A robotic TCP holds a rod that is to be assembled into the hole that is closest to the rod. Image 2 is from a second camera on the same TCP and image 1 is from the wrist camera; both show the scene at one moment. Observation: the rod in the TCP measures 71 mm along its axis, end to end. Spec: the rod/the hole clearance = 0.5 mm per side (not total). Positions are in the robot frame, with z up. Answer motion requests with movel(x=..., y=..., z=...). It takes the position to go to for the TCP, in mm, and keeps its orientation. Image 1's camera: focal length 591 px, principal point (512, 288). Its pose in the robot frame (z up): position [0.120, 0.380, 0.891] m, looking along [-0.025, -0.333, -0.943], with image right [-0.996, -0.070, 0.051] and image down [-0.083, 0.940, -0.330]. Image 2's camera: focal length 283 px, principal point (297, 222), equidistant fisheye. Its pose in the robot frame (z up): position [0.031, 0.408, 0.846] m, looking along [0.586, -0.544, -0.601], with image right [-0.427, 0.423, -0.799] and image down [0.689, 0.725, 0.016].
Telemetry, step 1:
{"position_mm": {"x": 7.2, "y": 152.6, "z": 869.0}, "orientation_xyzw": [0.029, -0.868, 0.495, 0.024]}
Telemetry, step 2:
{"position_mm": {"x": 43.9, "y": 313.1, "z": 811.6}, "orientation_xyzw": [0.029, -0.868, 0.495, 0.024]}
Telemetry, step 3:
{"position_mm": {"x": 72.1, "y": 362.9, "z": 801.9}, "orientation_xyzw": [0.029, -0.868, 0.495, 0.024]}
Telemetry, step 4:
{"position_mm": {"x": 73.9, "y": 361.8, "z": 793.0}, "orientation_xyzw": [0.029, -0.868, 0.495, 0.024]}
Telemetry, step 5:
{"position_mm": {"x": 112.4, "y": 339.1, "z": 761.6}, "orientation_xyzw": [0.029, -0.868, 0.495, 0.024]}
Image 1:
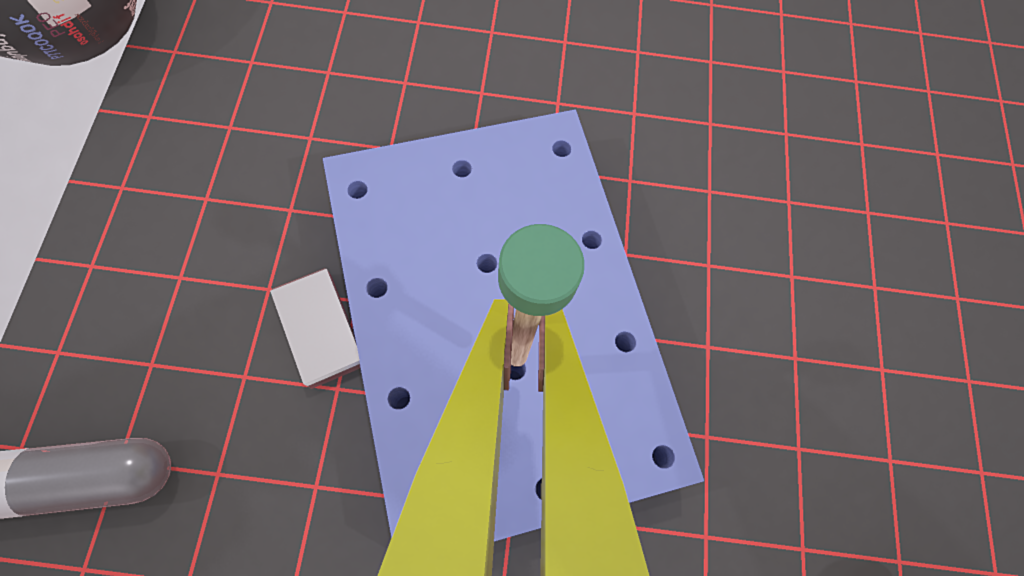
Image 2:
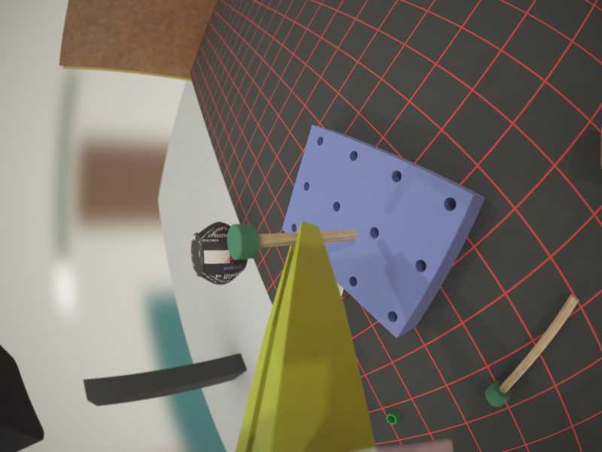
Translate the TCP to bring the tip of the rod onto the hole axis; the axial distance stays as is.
movel(x=112.0, y=339.1, z=761.6)
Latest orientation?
[0.029, -0.868, 0.495, 0.024]
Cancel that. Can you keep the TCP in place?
movel(x=112.4, y=339.1, z=761.6)
